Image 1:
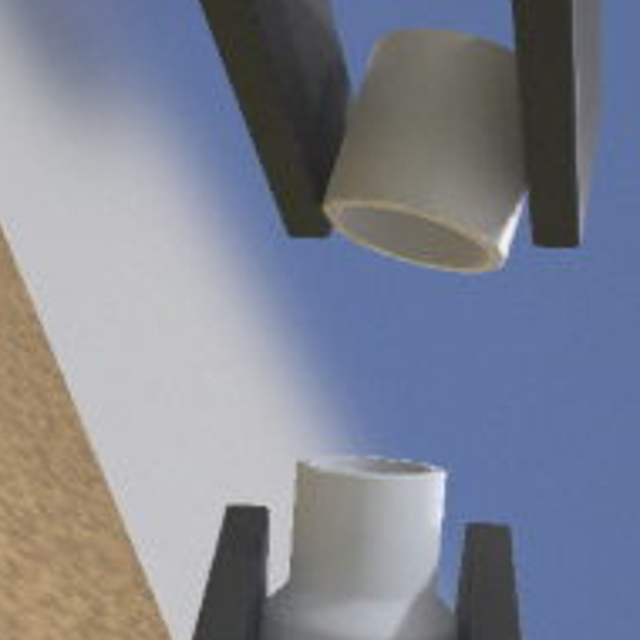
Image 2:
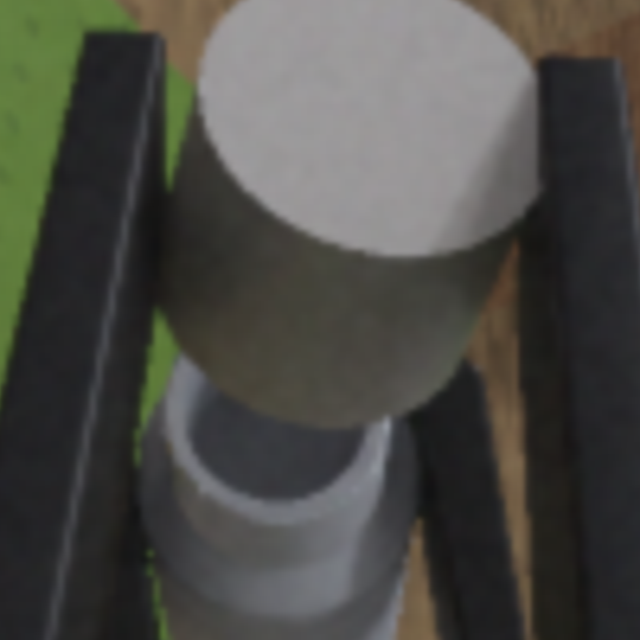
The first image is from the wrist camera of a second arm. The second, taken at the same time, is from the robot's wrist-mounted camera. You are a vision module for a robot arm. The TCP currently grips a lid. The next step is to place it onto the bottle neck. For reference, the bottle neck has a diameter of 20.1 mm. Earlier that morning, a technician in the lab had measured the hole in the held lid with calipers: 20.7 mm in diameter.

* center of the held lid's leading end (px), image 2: [311, 285]
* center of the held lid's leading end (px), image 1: [411, 238]
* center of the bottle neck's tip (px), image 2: [275, 409]
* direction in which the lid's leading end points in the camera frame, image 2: [-0.11, 0.67, 0.73]
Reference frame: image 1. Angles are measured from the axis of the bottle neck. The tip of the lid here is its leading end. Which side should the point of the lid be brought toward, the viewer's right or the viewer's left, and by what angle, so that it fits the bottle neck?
The viewer's right, 13°
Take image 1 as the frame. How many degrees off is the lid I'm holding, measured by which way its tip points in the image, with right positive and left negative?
-13°
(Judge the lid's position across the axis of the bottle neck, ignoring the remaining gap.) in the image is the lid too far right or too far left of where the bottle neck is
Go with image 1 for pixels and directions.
too far right
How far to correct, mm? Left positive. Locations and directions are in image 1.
3.0 mm
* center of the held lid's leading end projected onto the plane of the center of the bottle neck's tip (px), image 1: [393, 466]
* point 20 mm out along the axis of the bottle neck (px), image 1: [382, 316]
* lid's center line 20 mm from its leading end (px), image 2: [367, 128]
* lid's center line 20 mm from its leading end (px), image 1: [457, 95]
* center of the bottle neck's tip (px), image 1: [371, 465]
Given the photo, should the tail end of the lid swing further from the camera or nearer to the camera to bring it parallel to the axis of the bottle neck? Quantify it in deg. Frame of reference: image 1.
nearer, 12 degrees
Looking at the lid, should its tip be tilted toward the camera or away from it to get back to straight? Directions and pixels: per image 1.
away
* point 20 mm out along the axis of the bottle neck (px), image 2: [274, 335]
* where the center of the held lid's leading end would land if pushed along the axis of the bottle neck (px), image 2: [308, 403]
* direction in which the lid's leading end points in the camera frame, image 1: [-0.31, 0.95, -0.03]
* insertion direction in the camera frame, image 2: [0.09, 0.48, 0.87]
